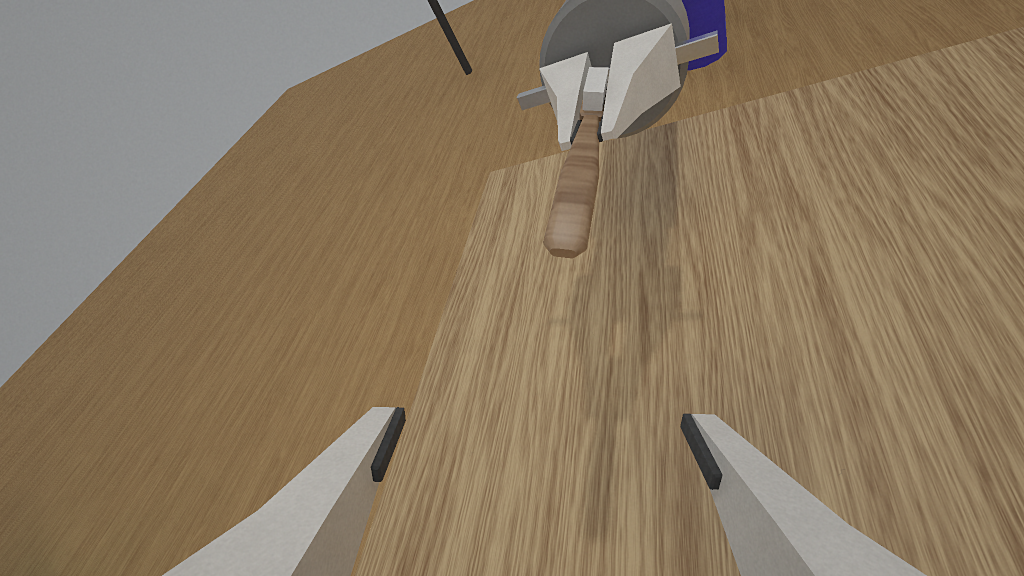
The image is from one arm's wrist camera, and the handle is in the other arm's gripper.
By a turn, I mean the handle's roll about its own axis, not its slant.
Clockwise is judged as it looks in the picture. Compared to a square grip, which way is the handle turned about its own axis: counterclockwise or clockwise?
Clockwise
